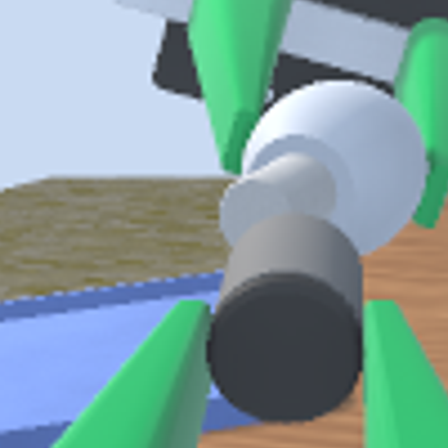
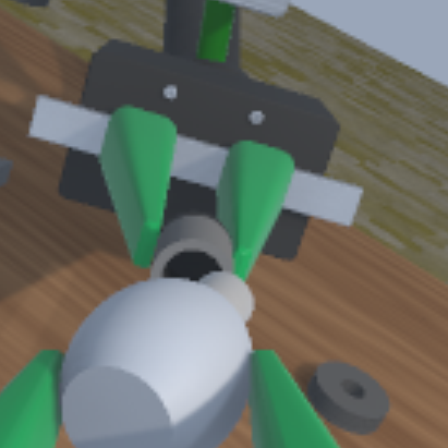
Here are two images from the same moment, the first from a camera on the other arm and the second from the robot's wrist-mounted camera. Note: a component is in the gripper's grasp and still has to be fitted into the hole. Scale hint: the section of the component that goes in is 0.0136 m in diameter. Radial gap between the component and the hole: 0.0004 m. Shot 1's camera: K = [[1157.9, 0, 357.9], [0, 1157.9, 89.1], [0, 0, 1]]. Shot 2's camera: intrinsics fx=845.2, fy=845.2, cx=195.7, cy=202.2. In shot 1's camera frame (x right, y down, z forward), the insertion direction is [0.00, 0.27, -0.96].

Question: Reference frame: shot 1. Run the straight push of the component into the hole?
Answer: Not yet. Tilt the component's tail end 20° left and 3° closer to the camera, pivoting on its tip. Shift the component 7.3 mm right and 1.7 mm farther from the camera. Then slide it straight in.
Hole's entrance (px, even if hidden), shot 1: (294, 277)
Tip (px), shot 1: (255, 220)
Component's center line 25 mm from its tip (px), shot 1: (313, 183)
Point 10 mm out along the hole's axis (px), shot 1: (298, 249)
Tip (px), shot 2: (224, 299)
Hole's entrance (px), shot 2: (192, 279)
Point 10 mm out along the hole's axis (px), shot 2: (191, 295)
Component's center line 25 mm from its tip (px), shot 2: (183, 346)
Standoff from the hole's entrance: 14.7 mm
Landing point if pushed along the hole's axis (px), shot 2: (223, 275)
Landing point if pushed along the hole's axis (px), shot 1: (247, 258)
